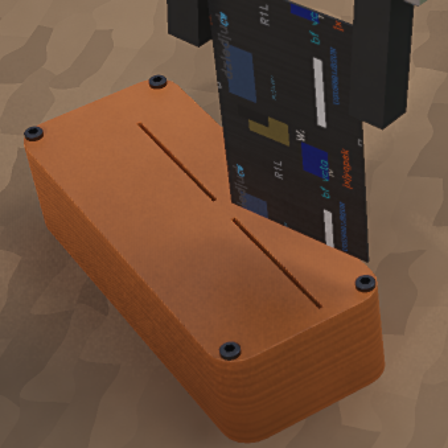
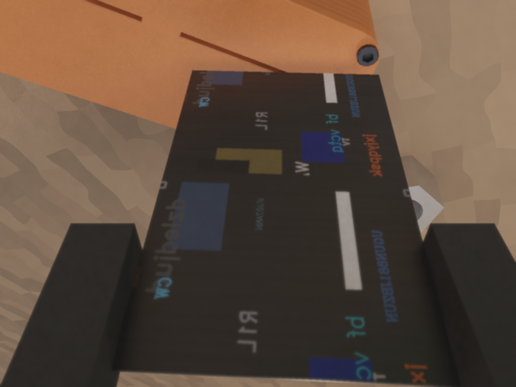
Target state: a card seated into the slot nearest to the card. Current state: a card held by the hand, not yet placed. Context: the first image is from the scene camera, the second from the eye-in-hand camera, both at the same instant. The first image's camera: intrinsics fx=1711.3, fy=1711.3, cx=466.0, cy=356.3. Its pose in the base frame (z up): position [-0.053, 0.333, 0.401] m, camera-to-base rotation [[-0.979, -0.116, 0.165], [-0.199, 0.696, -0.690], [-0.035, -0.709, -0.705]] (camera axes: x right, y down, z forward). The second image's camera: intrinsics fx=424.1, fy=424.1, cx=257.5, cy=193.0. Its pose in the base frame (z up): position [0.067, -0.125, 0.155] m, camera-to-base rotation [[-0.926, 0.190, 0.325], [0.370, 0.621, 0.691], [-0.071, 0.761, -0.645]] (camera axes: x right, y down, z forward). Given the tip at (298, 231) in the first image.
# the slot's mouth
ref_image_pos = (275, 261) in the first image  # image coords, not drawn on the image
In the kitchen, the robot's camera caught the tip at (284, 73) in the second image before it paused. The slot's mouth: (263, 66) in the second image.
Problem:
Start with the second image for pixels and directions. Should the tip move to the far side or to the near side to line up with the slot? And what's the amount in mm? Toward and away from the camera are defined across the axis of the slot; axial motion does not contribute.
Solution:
far side, 6 mm
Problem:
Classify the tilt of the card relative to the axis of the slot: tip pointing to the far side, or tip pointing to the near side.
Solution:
far side
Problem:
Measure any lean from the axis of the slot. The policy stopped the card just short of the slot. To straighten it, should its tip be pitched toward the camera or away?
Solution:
Its tip should be pitched toward the camera.
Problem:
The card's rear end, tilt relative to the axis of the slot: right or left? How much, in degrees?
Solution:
right, 1 degree
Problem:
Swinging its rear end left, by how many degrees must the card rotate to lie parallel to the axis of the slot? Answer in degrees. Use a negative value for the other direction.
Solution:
1
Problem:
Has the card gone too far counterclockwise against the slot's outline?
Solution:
Yes
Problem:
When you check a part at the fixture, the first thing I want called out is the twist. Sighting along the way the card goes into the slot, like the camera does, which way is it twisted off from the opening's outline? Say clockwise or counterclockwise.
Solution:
counterclockwise
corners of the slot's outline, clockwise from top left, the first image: (232, 220), (236, 218), (321, 304), (317, 307)
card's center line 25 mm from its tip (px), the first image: (293, 169)
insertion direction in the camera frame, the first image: [0.03, 0.71, 0.70]
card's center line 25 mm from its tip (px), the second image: (284, 127)
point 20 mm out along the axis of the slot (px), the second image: (259, 105)
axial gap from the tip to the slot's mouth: 12 mm
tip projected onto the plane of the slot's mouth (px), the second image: (285, 51)
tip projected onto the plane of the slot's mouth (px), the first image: (302, 259)
